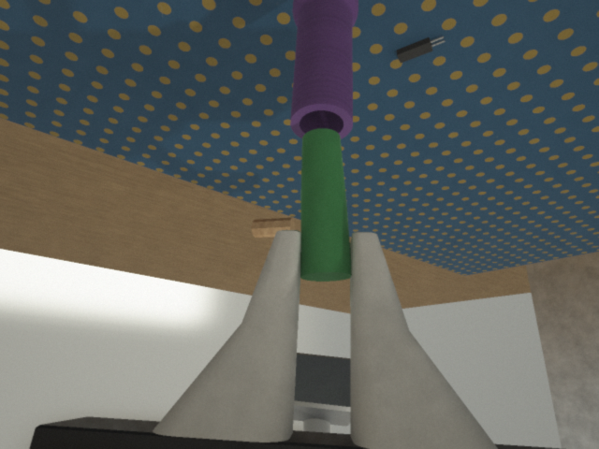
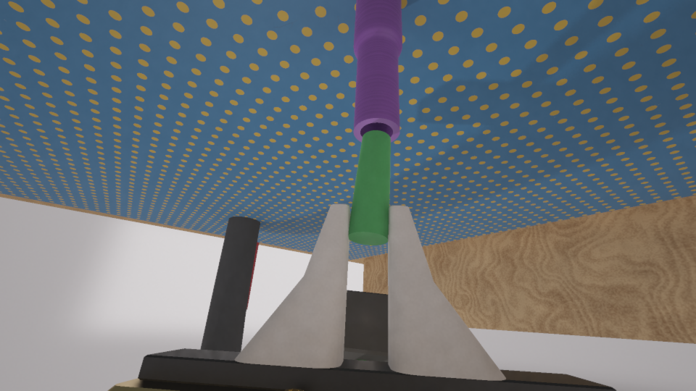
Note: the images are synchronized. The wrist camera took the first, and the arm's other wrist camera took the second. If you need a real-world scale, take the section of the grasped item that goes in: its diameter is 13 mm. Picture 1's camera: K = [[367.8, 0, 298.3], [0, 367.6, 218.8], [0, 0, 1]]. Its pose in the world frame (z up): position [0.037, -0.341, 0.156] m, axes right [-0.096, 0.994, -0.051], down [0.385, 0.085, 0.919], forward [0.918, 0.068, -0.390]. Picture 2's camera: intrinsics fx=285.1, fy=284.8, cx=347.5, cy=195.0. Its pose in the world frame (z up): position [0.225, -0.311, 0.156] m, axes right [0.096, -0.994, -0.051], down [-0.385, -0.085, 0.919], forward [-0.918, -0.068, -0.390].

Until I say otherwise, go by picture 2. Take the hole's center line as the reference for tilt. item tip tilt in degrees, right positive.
3.3
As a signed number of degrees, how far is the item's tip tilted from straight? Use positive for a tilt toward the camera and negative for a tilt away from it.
-4.1°
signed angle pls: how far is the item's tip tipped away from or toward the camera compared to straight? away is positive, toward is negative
+4.1°
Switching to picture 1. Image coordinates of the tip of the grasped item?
[321, 139]
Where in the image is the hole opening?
[321, 125]
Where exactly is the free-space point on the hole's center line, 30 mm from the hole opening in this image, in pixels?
[318, 215]
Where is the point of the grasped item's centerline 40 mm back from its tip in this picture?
[326, 269]
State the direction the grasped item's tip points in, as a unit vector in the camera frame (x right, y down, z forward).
[-0.01, -0.94, 0.33]
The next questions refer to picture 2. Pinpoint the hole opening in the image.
[376, 132]
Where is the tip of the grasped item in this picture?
[376, 139]
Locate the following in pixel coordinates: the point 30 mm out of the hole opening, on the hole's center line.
[375, 199]
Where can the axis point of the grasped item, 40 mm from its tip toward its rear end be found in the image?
[368, 233]
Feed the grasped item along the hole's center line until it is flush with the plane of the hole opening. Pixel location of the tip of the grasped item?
[376, 130]
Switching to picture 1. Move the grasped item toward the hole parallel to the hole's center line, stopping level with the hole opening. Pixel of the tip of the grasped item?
[321, 127]
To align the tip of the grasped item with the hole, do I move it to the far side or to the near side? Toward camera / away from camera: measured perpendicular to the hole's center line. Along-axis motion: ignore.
near side
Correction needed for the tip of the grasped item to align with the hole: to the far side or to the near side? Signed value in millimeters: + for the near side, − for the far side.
1
